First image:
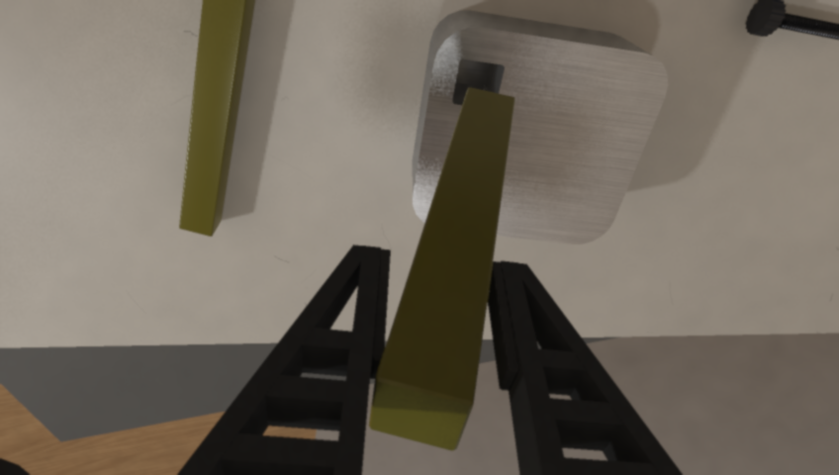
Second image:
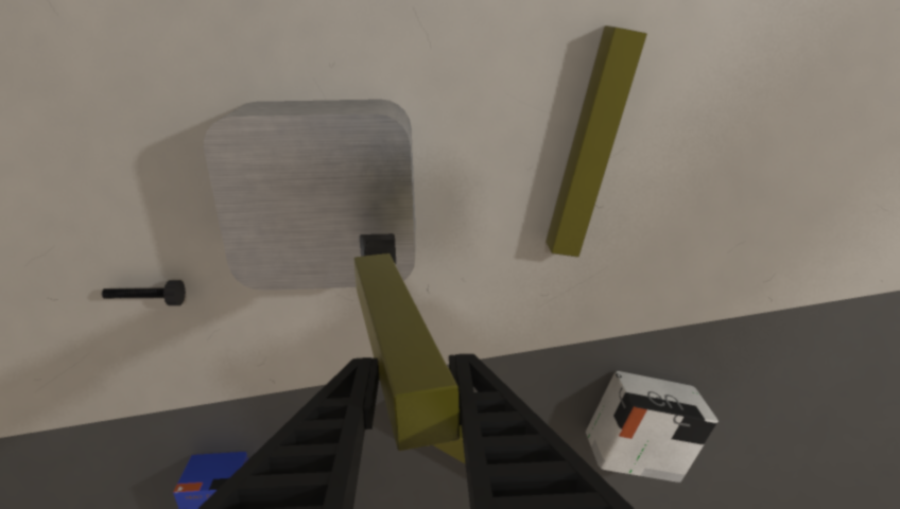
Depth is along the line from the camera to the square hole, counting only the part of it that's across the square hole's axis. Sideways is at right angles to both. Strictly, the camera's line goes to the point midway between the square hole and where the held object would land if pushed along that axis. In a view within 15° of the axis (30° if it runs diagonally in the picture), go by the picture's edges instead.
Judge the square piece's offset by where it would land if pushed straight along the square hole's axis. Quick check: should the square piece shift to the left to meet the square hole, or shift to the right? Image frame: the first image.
It should shift to the right.
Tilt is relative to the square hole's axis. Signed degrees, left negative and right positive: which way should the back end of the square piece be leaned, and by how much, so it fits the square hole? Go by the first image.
+14°
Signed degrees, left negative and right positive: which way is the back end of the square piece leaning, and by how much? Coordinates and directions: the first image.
-14°
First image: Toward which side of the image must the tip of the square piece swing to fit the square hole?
Left
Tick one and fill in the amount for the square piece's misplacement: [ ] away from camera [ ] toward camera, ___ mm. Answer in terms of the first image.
Away from camera, 1.4 mm
